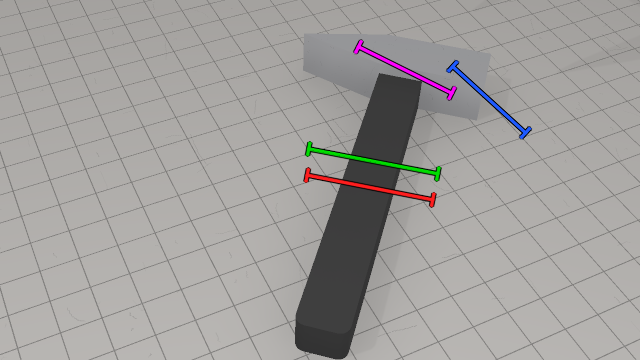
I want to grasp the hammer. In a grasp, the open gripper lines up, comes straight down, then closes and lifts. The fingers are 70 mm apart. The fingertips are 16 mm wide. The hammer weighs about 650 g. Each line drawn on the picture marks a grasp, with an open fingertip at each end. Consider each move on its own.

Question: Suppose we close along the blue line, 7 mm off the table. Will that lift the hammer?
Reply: No

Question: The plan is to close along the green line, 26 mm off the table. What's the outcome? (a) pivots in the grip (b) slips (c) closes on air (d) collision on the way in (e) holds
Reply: c
